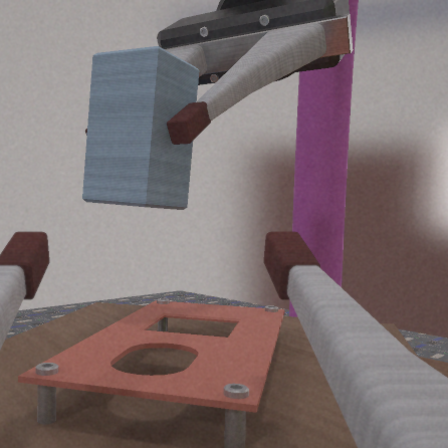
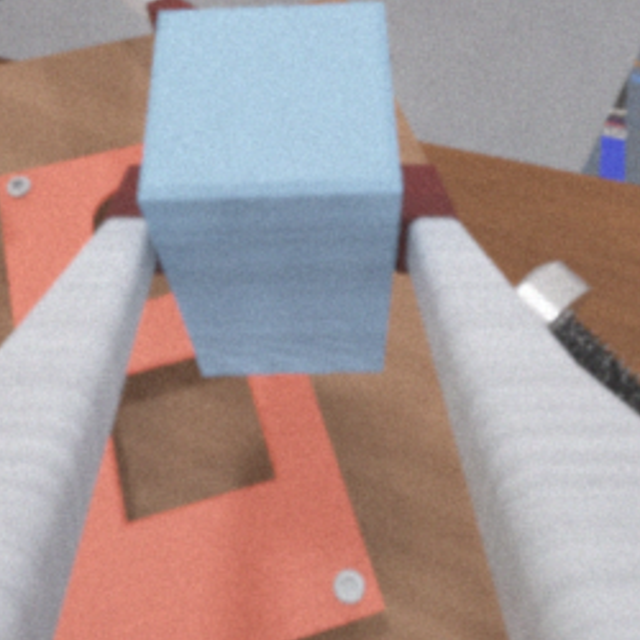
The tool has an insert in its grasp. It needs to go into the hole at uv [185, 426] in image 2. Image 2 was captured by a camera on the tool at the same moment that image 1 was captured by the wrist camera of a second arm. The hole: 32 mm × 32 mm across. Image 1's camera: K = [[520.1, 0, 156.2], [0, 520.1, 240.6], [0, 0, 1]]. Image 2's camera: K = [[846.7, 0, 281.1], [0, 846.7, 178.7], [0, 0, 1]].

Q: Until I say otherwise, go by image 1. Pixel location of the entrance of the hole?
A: (192, 324)
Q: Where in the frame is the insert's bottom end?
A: (135, 206)
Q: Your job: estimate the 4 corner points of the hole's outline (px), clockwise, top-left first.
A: (140, 329), (164, 313), (239, 319), (226, 336)
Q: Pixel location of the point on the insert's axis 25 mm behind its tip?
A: (140, 143)
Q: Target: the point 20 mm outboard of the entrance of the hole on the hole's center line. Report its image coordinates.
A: (193, 273)
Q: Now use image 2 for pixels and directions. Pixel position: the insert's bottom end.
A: (292, 295)
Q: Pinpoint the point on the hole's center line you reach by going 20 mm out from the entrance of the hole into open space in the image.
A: (175, 391)
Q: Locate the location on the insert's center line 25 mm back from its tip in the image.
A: (284, 223)
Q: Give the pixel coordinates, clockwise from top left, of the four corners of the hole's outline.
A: (99, 379), (237, 341), (276, 477), (125, 522)
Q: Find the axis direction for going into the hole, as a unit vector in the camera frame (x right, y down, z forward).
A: [0.00, 0.58, 0.81]
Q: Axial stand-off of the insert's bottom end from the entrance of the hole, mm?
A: 45.7 mm
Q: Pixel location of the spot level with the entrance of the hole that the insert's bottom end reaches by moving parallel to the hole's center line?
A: (290, 392)
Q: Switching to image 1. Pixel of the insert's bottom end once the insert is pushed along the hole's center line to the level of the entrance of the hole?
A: (133, 319)
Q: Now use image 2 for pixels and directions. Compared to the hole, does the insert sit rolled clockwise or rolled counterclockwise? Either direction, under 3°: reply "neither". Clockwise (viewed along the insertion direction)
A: Clockwise
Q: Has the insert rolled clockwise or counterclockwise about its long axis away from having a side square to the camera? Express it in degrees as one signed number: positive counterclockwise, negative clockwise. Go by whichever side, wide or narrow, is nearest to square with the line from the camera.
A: -5
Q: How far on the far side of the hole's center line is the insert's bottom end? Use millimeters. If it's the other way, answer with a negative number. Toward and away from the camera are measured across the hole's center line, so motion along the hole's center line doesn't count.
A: 4.5
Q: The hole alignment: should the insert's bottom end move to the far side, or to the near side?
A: Near side
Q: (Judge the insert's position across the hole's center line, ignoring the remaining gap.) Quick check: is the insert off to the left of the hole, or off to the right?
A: It's off to the right.
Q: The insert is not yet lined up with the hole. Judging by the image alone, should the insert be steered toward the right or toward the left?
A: Toward the left
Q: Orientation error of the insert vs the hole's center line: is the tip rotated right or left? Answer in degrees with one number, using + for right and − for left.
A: 4
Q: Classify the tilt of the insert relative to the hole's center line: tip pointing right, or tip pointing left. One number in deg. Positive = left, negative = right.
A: -4
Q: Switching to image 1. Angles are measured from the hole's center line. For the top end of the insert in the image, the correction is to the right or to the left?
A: left
